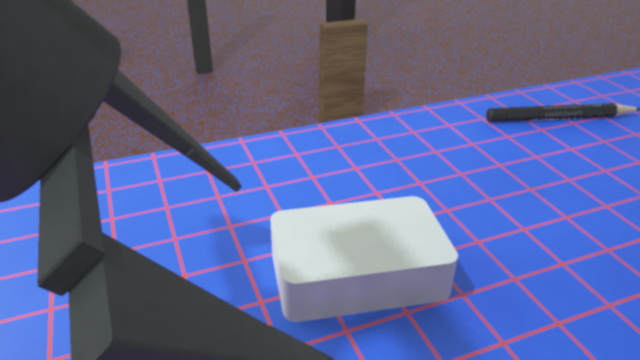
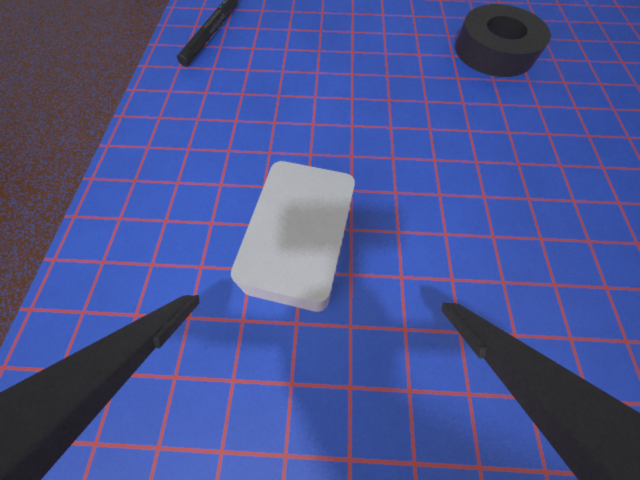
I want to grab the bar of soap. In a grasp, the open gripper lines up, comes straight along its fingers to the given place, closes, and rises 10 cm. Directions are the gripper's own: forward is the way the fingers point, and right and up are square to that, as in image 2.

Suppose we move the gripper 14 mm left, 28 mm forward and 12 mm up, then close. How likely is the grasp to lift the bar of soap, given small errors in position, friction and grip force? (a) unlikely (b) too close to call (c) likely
b

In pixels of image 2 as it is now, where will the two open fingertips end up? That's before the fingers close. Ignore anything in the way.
[193, 252] and [395, 258]

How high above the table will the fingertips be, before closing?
20 mm
